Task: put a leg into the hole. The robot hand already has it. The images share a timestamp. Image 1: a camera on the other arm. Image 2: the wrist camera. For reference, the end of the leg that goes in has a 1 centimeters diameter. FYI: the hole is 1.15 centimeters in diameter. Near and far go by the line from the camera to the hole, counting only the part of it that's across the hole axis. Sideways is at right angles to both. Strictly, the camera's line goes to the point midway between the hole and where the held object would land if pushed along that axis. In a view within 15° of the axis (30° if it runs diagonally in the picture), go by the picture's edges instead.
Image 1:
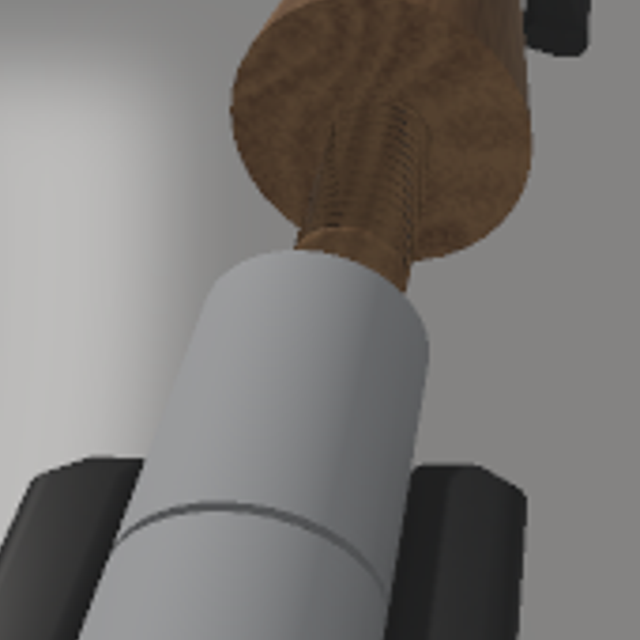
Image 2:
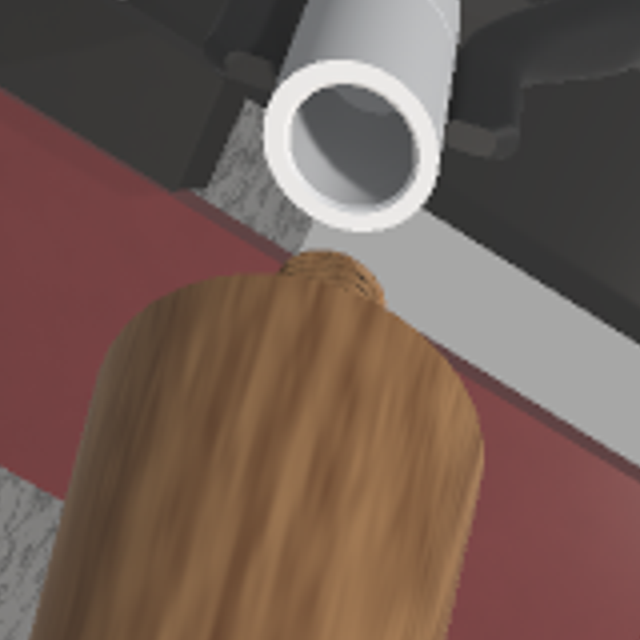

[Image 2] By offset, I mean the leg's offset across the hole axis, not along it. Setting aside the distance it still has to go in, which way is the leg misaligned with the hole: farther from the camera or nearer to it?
Farther
